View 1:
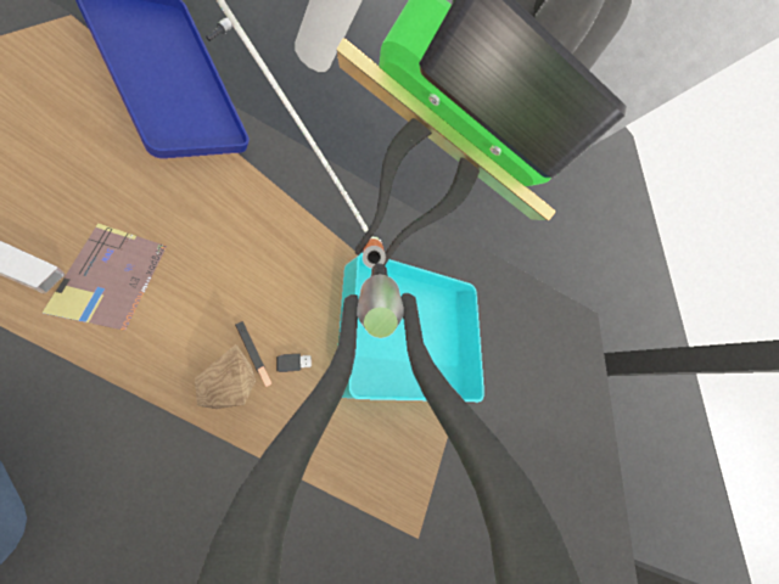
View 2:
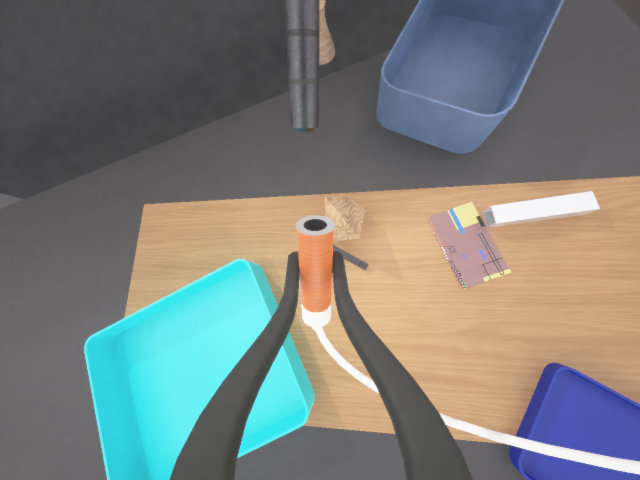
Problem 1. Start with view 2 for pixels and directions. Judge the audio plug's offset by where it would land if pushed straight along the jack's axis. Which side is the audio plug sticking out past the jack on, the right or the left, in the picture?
left

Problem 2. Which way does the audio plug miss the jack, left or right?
left

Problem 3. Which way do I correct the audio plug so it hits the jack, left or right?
right
